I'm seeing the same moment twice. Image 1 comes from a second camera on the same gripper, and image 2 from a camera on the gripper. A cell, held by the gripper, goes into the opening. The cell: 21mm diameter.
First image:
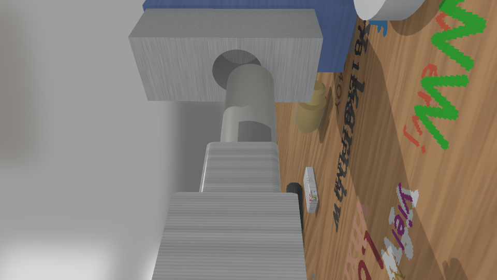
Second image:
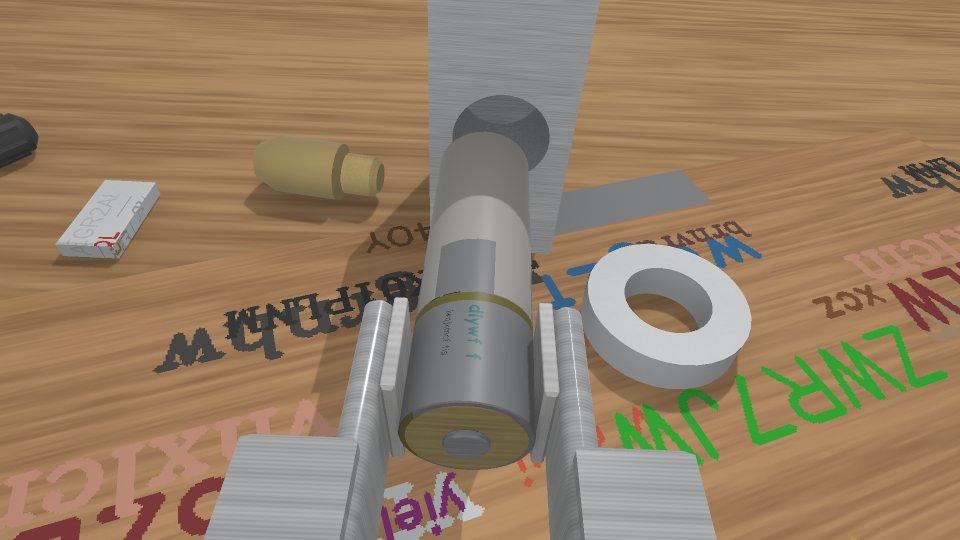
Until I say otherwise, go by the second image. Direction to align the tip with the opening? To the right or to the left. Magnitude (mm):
3.7 mm right
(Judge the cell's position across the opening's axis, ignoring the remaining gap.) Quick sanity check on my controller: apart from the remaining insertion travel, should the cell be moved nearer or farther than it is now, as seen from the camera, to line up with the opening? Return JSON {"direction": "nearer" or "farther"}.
{"direction": "nearer"}
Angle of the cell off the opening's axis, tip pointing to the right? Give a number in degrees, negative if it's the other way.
1
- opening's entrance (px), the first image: (237, 72)
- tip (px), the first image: (250, 83)
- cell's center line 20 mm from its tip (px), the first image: (249, 112)
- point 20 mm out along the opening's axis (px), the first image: (234, 100)
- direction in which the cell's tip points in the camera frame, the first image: [0.03, -0.73, 0.69]
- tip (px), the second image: (484, 169)
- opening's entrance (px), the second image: (500, 139)
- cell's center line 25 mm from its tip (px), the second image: (479, 240)
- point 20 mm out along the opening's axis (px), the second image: (500, 192)
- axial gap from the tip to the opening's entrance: 3.6 mm
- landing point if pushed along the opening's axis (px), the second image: (484, 160)
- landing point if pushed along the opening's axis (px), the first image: (250, 78)
